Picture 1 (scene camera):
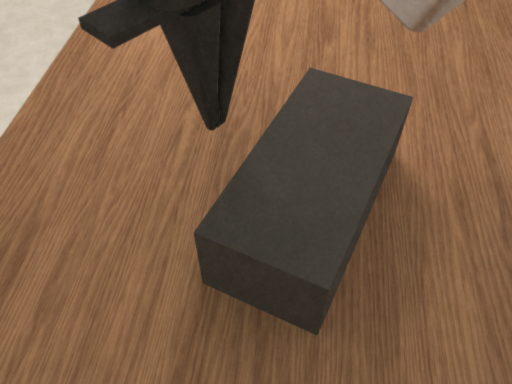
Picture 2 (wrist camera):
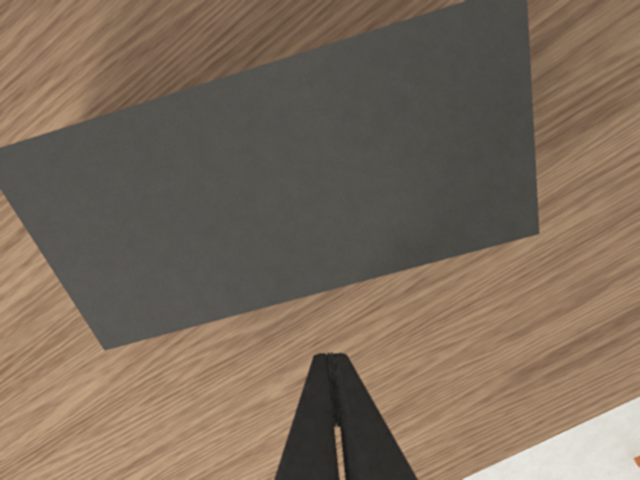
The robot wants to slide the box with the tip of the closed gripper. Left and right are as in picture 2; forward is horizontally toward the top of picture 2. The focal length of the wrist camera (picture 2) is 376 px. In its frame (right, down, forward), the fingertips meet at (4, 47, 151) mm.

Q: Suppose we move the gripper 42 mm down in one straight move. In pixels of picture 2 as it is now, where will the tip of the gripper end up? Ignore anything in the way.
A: (324, 301)

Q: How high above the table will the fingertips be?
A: 6 mm

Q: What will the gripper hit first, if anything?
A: Nothing

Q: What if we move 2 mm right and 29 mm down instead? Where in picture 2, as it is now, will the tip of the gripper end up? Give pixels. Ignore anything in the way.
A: (331, 314)

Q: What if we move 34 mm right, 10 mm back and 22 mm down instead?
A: (398, 339)

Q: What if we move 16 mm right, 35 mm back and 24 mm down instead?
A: (358, 380)

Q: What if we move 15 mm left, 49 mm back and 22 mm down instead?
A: (296, 405)

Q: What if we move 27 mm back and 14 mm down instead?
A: (327, 383)

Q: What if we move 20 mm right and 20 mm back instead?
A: (377, 392)
